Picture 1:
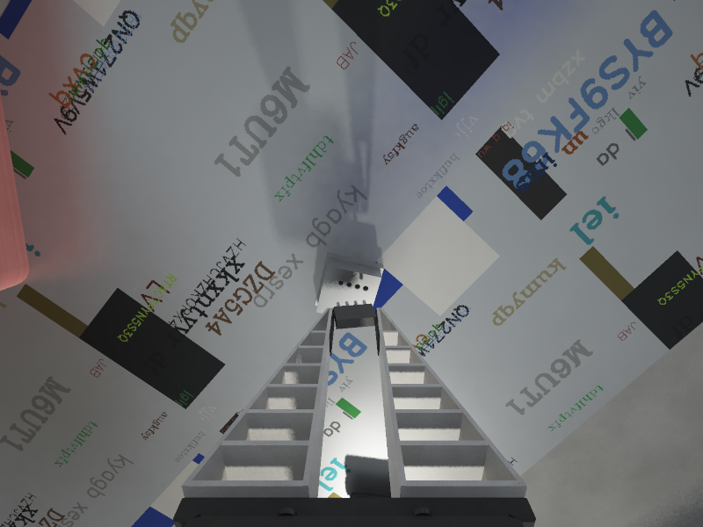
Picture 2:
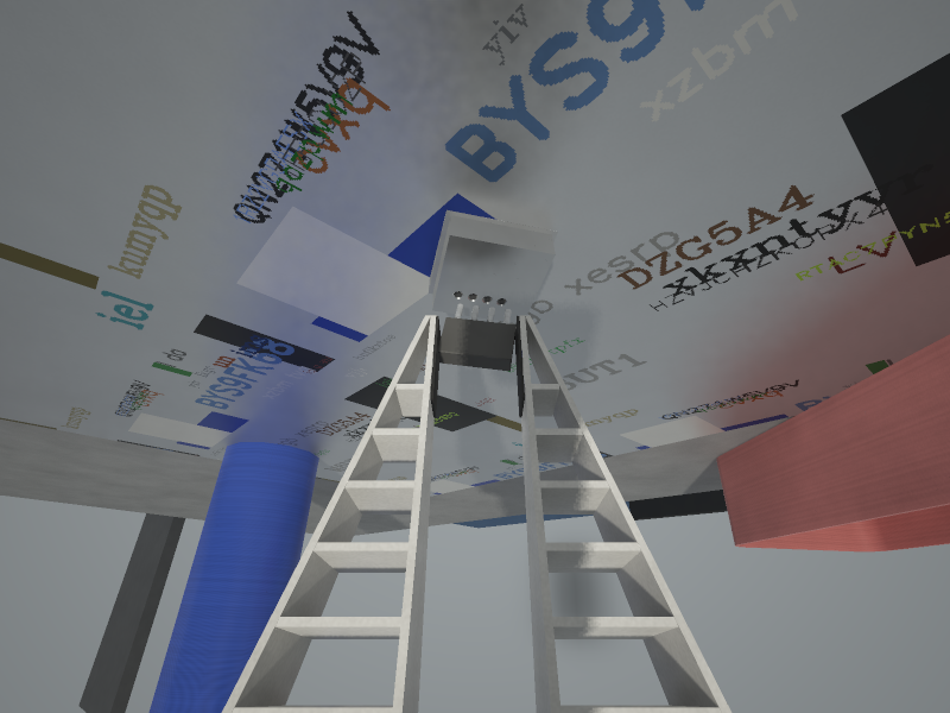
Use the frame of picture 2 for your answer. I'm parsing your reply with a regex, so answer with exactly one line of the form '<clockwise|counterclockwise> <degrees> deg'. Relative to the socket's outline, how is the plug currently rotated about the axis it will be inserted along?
counterclockwise 13.6 deg

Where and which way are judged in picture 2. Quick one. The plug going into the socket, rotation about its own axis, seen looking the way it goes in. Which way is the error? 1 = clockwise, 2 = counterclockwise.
2

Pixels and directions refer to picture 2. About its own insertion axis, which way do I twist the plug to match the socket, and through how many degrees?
Clockwise, through 13.6 degrees.

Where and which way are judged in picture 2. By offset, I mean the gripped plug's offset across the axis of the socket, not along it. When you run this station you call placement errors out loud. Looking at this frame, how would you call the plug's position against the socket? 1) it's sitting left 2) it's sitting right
2

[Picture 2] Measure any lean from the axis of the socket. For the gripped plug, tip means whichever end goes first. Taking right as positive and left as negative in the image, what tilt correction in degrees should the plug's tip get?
-9.2°

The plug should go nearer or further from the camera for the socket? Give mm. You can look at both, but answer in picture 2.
Further, 5.5 mm.

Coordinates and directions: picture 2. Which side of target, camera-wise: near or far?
Near.
